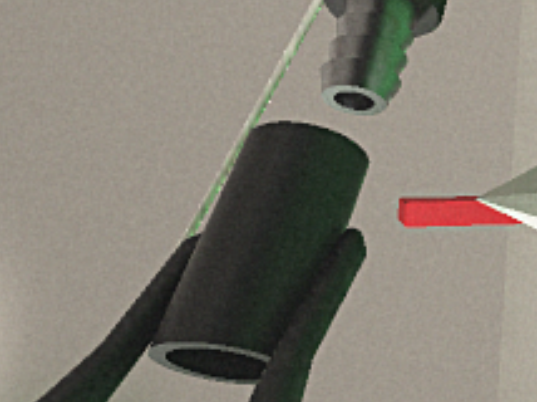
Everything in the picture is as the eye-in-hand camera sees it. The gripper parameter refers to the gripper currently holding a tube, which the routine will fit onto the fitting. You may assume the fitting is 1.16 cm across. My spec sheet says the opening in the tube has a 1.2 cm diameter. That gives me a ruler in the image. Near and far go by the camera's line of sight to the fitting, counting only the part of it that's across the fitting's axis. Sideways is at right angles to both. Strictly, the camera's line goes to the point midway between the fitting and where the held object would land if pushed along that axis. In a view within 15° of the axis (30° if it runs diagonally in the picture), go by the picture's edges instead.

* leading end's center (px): (310, 150)
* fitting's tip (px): (354, 100)
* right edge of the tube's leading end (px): (369, 164)
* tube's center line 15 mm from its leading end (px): (266, 256)
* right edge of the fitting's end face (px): (385, 107)
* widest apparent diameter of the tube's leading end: 125 px
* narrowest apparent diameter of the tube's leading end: 51 px
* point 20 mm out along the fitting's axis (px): (314, 230)
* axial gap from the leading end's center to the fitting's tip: 11 mm
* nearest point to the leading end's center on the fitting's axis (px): (332, 170)
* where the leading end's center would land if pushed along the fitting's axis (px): (333, 78)
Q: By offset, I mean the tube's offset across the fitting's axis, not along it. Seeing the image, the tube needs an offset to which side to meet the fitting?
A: The right
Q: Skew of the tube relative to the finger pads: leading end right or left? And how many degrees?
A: 3.3° right
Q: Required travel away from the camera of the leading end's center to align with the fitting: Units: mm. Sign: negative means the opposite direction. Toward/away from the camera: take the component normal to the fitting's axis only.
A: 5
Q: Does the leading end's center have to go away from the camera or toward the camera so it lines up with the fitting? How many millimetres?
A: 5 mm away
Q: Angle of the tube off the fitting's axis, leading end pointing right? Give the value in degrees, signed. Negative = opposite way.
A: 3.2
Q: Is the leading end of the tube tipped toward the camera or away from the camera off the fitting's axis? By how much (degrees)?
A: 1.8° away
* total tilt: 3.7°
